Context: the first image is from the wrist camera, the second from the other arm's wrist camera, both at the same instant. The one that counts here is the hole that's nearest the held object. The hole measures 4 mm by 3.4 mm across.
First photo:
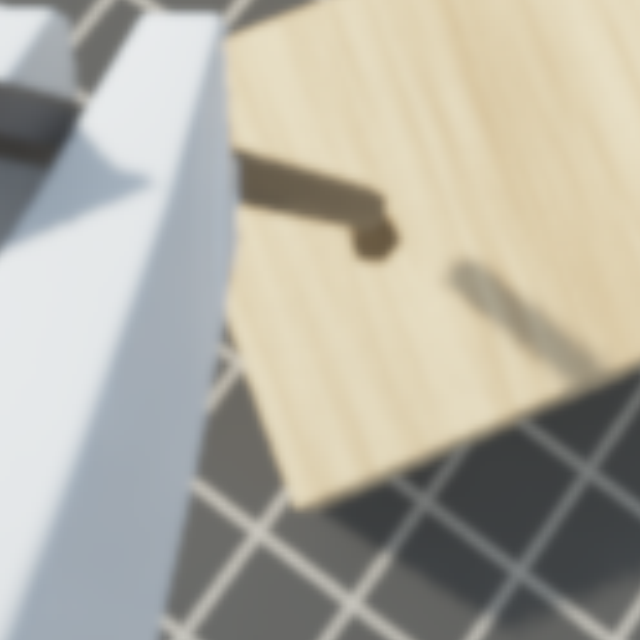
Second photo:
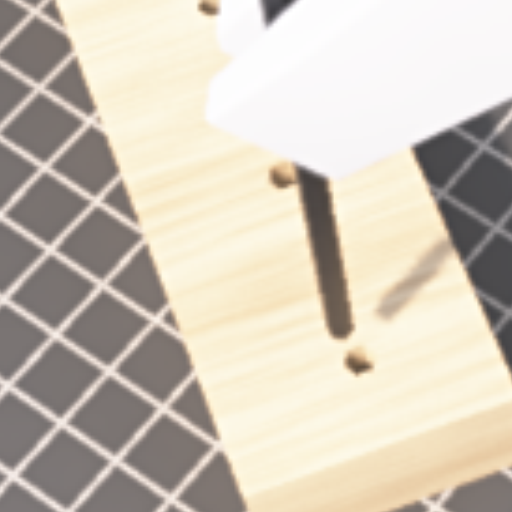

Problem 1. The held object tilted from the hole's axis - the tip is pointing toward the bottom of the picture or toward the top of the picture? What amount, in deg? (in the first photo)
4 deg up

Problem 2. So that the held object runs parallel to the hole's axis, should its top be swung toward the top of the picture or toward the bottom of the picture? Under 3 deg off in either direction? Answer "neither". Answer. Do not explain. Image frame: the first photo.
up

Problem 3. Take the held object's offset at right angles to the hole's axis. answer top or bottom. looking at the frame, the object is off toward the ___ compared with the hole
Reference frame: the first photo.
top

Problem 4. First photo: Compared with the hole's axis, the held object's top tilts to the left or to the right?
left
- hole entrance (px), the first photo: (374, 238)
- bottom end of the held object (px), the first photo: (367, 208)
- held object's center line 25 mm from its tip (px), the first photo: (266, 183)
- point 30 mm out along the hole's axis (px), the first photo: (337, 174)
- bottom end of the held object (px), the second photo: (340, 328)
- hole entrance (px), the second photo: (359, 360)
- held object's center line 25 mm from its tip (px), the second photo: (320, 220)
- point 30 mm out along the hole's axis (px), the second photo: (317, 192)
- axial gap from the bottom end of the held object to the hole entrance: 6.4 mm
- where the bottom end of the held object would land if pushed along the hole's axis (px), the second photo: (348, 360)
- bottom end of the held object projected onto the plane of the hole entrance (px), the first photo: (374, 220)

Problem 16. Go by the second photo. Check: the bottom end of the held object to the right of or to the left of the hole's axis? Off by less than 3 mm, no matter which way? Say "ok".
ok

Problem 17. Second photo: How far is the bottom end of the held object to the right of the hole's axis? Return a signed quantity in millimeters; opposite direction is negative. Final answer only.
-1.2
